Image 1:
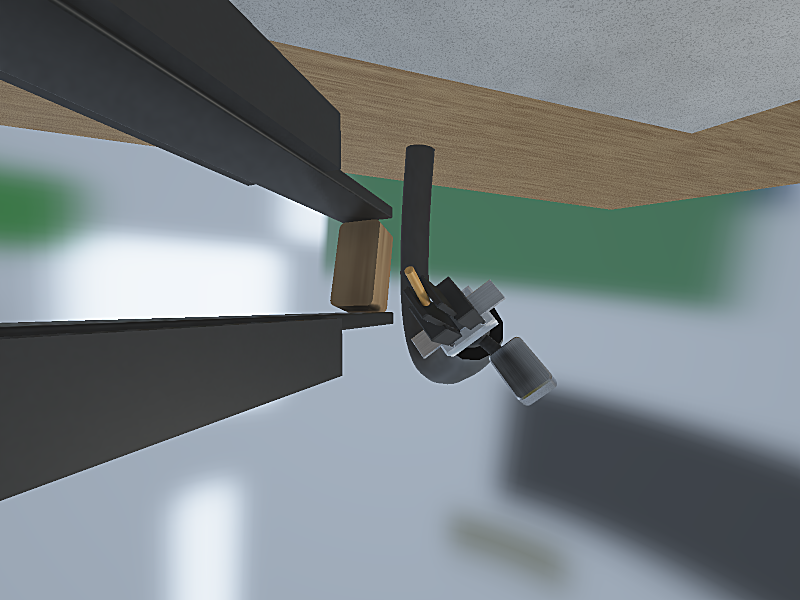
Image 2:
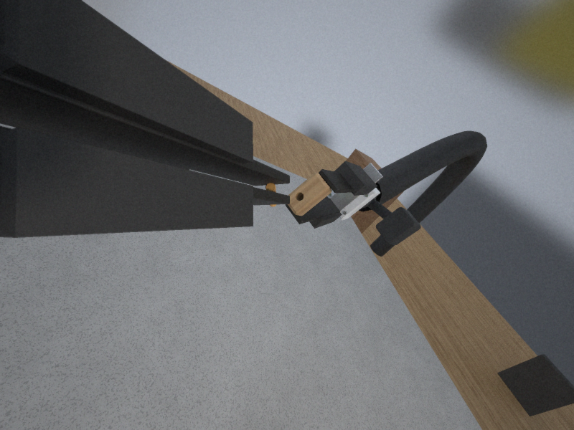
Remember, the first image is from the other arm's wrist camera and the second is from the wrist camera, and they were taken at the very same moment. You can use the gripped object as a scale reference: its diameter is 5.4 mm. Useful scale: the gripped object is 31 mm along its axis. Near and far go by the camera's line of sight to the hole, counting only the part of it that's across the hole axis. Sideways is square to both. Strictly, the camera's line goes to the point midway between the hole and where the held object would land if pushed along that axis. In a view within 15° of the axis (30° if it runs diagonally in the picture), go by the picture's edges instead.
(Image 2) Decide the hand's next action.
Swing the gripped object's back end 16 degrees down in the image and 15 degrees away from the camera, pivoting on its tip. Shift the gripped object 11.1 mm up in the image and 3.3 mm towards the camera. Then slide it straight in.
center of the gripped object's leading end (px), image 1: (408, 269)
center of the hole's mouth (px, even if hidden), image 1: (371, 263)
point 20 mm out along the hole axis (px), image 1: (388, 278)
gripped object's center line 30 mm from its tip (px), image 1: (425, 301)
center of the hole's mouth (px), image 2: (299, 196)
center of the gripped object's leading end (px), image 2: (272, 203)
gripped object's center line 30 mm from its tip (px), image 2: (270, 187)
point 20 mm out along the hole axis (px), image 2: (292, 193)
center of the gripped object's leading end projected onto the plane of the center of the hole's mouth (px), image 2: (291, 208)
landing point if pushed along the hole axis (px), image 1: (379, 239)
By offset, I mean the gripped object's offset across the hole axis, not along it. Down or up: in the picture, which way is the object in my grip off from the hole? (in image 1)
up
